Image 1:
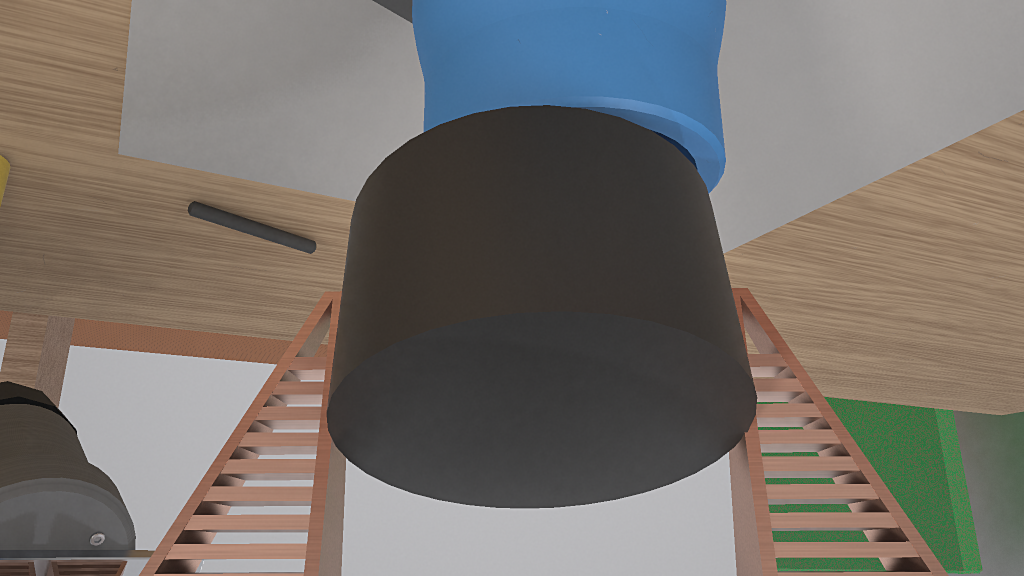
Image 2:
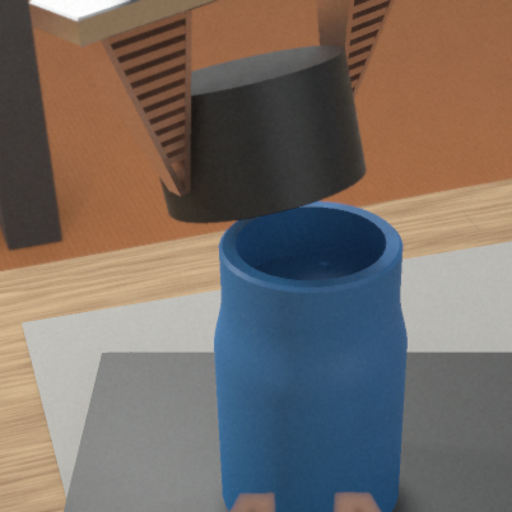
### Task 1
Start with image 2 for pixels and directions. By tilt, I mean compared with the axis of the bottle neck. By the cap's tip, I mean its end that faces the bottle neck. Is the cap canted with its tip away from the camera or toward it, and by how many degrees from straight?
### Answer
Tip toward the camera, 14°
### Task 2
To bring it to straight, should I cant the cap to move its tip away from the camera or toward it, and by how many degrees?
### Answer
Tip away from the camera, 14°
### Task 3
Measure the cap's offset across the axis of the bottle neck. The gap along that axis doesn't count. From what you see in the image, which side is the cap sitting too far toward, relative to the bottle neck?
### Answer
The left
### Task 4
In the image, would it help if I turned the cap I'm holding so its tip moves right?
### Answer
No
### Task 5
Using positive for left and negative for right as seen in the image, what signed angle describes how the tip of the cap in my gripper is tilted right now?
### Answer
-11°
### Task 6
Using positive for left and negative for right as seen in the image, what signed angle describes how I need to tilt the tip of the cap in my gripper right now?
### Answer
11°
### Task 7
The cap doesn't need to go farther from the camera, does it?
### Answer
No, it doesn't.
